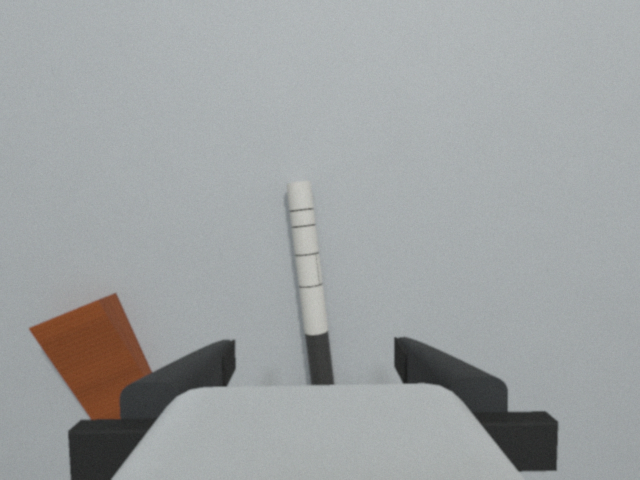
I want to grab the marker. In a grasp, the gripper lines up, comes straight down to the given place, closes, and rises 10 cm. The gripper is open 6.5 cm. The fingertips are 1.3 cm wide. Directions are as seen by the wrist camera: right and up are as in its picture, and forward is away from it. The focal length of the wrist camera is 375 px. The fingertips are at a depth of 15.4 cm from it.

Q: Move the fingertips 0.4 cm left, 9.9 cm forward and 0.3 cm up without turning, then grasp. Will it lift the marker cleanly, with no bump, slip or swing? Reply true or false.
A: true

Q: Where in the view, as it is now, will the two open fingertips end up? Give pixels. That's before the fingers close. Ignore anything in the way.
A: [262, 305] and [358, 303]

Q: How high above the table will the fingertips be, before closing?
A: 0.7 cm
